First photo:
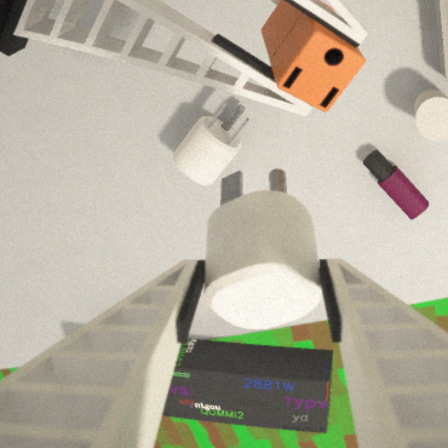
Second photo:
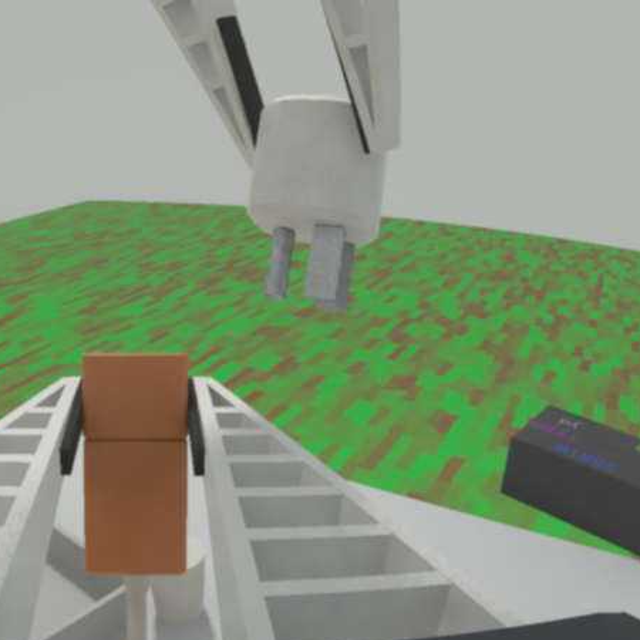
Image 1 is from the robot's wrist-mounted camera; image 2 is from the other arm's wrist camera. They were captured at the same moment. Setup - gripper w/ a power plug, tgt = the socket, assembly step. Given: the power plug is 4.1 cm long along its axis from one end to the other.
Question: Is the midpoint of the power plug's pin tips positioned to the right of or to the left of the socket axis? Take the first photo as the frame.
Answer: Left
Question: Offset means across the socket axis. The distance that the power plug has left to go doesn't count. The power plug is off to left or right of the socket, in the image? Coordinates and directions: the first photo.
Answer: Left
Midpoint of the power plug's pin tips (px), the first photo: [259, 181]
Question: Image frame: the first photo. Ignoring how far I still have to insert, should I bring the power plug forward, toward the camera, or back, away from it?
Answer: I should bring it forward.
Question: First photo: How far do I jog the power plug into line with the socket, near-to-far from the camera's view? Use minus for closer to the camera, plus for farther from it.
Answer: -22 mm
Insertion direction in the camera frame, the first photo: [-0.13, -0.69, 0.71]
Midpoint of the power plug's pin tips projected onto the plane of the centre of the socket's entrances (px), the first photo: [255, 160]
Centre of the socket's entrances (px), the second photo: [136, 353]
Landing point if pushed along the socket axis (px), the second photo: [301, 354]
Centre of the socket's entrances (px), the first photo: [321, 73]
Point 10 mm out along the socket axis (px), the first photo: [329, 90]
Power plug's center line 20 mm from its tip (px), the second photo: [315, 209]
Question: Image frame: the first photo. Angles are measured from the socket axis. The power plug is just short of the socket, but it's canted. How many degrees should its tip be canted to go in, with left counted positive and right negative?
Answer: +7°
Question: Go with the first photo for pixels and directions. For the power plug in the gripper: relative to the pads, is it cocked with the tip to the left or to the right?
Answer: Left
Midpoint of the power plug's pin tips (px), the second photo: [301, 302]
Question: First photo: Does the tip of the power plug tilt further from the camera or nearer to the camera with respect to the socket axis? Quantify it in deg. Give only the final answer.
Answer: Nearer, 7 deg
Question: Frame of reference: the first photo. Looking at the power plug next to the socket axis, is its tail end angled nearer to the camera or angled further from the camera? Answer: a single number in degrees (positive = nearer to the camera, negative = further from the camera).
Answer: -7
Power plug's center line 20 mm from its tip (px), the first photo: [261, 235]
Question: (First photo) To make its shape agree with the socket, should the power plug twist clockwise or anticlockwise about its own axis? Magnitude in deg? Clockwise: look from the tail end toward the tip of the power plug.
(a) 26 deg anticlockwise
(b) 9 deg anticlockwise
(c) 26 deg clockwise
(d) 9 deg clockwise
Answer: a
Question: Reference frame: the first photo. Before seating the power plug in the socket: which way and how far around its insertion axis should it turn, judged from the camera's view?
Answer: counterclockwise 26°
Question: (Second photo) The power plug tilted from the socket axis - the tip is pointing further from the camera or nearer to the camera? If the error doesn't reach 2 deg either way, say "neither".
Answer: neither
